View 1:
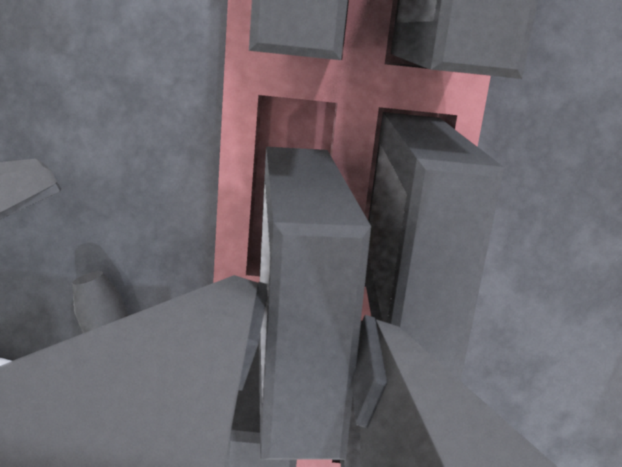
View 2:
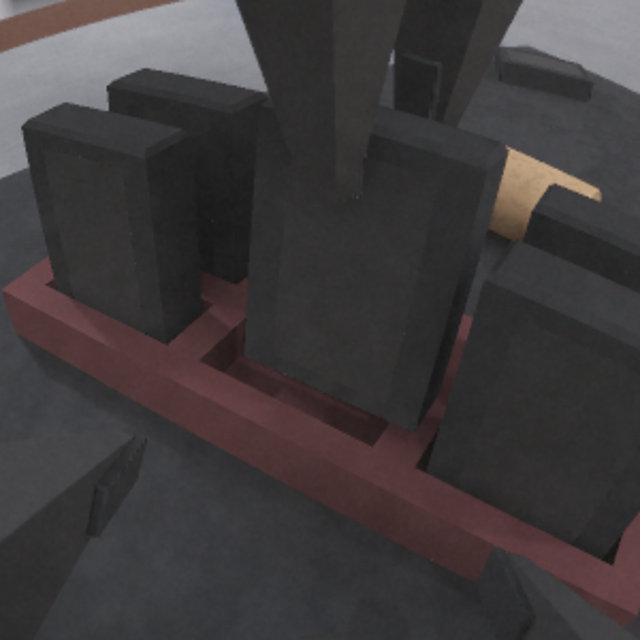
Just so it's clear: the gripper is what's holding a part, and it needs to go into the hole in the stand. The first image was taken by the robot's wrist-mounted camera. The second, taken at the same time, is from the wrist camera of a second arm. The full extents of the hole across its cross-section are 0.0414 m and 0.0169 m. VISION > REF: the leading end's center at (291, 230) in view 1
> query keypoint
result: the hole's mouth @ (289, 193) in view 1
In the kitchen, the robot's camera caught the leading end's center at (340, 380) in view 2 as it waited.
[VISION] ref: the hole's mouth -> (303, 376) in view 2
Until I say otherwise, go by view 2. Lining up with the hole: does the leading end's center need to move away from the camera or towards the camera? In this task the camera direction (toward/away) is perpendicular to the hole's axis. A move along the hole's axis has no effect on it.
Away
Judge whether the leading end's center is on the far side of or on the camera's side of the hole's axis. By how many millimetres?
Camera's side, 2 mm
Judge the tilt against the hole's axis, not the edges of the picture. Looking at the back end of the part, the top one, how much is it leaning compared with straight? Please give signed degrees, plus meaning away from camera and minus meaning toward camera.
+5.2°
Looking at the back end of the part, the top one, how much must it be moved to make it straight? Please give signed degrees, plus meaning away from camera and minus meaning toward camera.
-5.2°
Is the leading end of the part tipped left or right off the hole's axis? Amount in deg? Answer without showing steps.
Left, 2.4°
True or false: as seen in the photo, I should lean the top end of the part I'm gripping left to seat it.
True
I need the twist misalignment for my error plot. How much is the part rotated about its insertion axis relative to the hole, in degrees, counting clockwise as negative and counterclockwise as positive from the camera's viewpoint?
1.6°
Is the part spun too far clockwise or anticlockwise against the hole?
anticlockwise
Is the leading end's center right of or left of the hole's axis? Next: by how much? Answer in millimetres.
Right, 8 mm
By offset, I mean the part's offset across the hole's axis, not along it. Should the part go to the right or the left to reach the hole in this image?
The left
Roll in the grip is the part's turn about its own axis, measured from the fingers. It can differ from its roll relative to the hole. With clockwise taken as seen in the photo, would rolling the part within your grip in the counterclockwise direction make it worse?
Yes
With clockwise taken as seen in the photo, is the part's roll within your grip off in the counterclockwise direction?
Yes
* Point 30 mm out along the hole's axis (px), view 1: (281, 237)
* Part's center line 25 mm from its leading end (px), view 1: (298, 273)
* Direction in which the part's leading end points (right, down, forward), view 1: [-0.09, -0.33, 0.94]
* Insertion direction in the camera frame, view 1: [0.01, -0.32, 0.95]
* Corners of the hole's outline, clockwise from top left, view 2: (198, 360), (245, 317), (410, 393), (372, 447)
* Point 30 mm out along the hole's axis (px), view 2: (311, 255)
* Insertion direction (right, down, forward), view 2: [-0.06, 0.65, 0.76]
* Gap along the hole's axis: 2 mm
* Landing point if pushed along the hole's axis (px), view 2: (339, 388)
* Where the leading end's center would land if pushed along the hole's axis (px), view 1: (291, 226)
